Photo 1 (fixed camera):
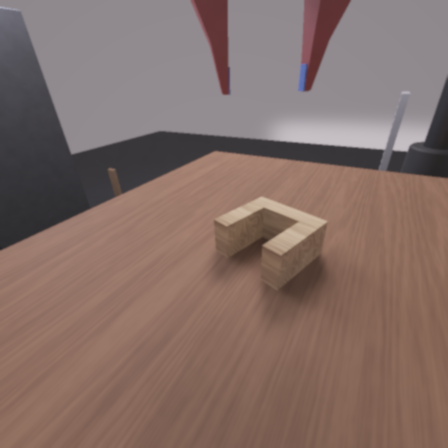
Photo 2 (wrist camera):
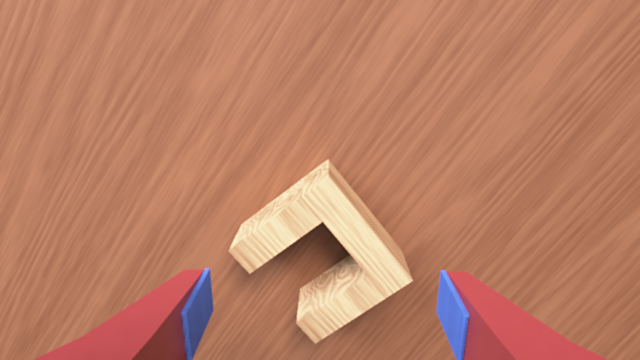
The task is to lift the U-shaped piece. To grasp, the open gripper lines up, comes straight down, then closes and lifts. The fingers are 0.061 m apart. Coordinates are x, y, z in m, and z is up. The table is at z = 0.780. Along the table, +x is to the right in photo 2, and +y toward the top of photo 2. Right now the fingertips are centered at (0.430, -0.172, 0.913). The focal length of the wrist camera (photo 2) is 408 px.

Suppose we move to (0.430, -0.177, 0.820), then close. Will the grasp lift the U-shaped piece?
No

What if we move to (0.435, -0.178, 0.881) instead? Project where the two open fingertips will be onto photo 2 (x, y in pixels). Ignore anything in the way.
(250, 253) and (426, 254)

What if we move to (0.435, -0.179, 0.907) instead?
(235, 297) and (446, 299)

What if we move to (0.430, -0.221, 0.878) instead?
(245, 350) and (403, 352)

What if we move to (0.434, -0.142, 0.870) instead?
(247, 144) and (423, 144)
